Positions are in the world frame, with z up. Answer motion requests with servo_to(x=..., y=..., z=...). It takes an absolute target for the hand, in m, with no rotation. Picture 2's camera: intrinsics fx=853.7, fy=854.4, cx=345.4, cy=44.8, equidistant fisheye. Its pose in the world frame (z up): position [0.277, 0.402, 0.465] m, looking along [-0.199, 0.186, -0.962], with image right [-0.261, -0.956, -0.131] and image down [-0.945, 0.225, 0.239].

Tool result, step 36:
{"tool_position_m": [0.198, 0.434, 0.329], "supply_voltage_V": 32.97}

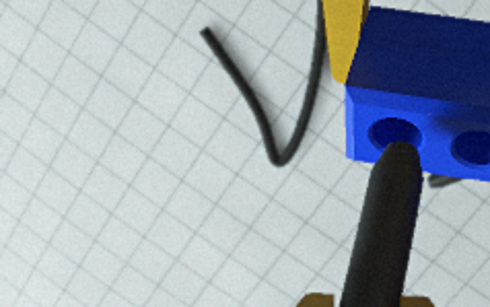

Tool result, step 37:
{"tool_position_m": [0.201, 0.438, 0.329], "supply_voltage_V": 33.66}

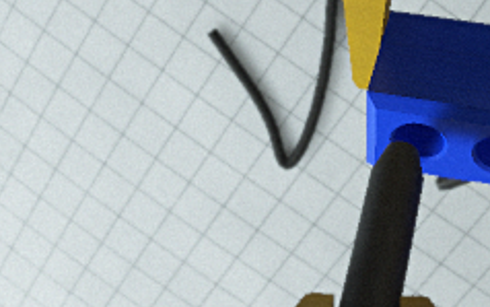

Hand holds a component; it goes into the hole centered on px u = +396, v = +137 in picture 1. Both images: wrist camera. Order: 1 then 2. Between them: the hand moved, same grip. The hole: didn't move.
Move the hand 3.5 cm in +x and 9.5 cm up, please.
servo_to(x=0.236, y=0.438, z=0.424)
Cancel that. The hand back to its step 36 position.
servo_to(x=0.198, y=0.434, z=0.329)
